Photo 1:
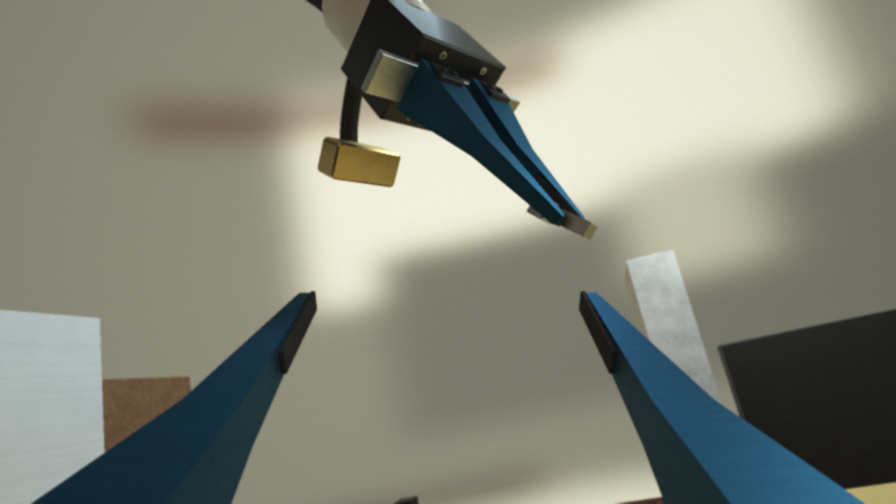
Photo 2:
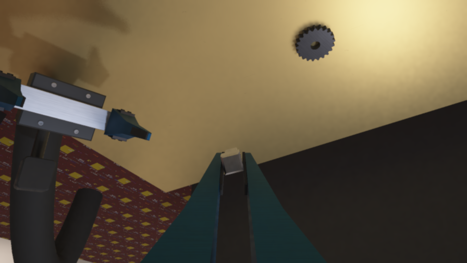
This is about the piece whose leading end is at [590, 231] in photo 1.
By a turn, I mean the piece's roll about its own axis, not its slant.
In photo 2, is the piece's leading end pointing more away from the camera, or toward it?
away

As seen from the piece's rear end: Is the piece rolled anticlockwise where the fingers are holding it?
yes

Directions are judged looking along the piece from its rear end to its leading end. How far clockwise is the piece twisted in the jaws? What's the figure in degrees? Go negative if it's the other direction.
-14

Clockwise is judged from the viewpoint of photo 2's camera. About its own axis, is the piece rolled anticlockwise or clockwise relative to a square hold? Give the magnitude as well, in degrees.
anticlockwise, 14°
